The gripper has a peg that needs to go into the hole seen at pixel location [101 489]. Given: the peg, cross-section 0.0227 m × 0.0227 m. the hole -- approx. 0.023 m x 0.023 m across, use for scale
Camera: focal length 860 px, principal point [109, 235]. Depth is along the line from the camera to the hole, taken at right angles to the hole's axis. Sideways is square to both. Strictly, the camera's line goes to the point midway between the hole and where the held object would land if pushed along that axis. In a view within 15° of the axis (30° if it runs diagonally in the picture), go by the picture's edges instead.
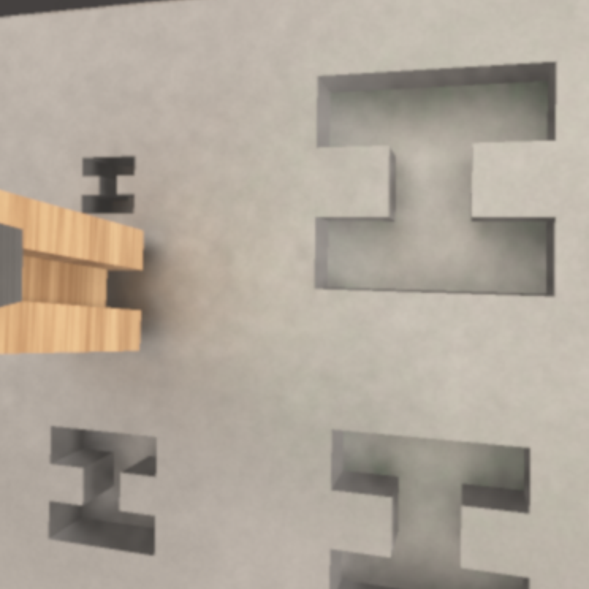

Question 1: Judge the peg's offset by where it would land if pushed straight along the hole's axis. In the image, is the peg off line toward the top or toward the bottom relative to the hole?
Toward the top

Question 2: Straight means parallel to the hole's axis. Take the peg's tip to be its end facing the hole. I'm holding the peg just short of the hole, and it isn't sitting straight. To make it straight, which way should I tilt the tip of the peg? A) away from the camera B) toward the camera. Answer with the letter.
A

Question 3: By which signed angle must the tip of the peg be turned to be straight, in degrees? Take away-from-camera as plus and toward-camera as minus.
+2°

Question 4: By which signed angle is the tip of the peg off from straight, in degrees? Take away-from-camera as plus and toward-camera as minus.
-2°

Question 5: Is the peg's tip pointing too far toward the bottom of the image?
Yes

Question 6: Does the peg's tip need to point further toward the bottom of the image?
No

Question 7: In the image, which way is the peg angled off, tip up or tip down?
Tip down
